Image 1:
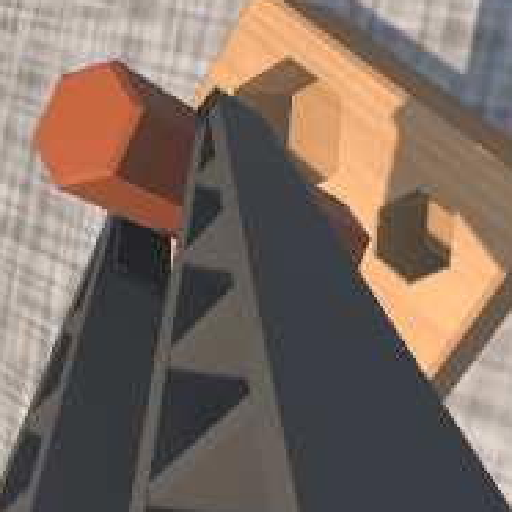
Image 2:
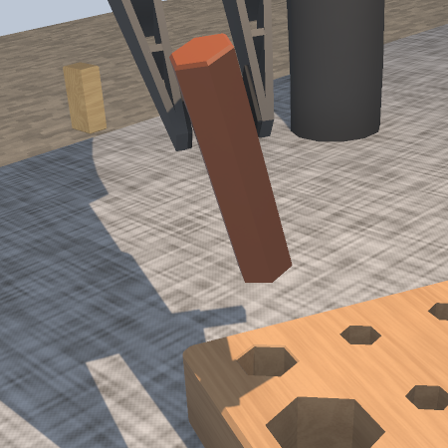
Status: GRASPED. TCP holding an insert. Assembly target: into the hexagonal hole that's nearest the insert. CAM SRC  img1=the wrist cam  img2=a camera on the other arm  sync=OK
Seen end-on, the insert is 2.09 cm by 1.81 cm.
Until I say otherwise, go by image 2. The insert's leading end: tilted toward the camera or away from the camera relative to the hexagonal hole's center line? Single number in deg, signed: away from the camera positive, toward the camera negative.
12.8

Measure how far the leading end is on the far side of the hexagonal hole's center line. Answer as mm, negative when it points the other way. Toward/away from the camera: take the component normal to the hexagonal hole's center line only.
-0.9

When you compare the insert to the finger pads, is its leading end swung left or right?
right

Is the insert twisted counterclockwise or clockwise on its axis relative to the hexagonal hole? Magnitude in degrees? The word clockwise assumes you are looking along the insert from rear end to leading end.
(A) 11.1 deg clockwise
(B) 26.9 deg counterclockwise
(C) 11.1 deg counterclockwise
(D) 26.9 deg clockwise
A
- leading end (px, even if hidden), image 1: (328, 248)
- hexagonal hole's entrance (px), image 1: (412, 236)
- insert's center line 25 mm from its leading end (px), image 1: (274, 221)
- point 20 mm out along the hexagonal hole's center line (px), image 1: (376, 243)
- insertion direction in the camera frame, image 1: [0.54, 0.13, 0.83]
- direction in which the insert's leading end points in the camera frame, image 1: [0.46, 0.42, 0.78]
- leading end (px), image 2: (265, 267)
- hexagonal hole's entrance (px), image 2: (266, 359)
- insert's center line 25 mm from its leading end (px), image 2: (249, 213)
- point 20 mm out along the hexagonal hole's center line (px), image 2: (265, 316)
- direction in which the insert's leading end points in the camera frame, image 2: [0.30, 0.67, 0.68]
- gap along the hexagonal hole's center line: 41.2 mm
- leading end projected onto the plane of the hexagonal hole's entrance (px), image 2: (267, 361)
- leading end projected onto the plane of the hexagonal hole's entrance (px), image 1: (410, 234)

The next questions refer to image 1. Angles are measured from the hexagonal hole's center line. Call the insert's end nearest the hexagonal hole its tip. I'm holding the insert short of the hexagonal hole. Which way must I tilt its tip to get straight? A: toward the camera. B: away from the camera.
A

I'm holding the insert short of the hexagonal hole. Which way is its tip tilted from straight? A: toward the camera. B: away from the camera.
B
